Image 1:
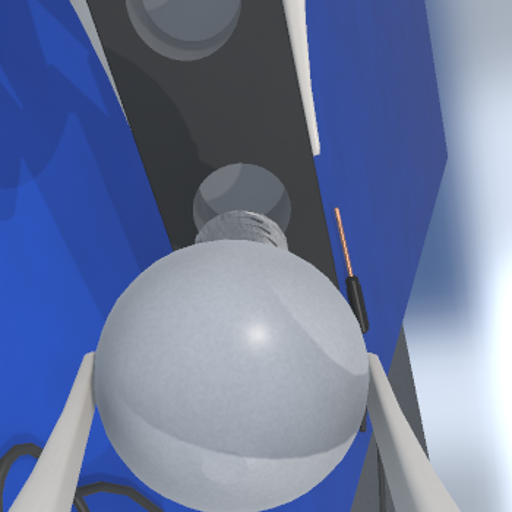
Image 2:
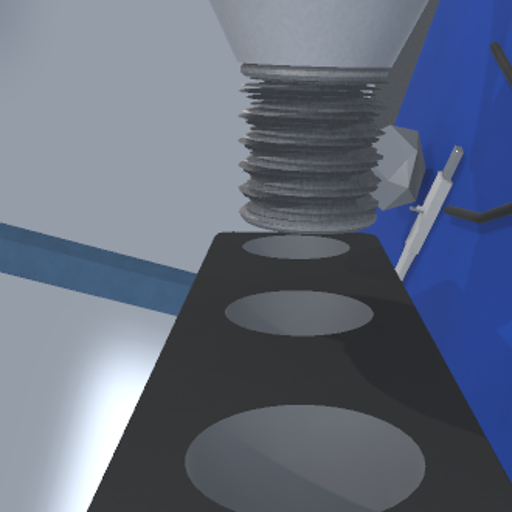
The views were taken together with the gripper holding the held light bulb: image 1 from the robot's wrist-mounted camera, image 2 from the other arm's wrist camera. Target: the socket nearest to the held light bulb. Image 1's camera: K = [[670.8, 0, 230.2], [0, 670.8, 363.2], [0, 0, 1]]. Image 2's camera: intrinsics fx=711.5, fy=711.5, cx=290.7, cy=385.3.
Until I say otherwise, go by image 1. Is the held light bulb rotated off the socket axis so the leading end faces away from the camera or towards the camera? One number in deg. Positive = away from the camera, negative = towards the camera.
2

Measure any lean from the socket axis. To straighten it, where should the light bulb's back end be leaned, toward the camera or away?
It should be leaned away from the camera.

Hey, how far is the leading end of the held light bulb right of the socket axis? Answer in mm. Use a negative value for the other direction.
0

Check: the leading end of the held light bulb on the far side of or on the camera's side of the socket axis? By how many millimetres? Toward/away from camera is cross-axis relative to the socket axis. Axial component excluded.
Far side, 5 mm
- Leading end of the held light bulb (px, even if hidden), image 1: (240, 253)
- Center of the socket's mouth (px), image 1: (241, 211)
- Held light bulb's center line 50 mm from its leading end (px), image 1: (233, 355)
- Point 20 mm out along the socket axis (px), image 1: (241, 242)
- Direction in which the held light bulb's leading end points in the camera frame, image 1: [0.04, -0.55, 0.83]
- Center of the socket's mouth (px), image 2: (299, 311)
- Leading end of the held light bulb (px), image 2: (308, 219)
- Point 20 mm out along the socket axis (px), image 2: (300, 202)
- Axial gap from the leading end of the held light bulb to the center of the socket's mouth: 16 mm
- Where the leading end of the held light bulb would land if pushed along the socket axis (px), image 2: (306, 303)
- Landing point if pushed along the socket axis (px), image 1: (241, 228)
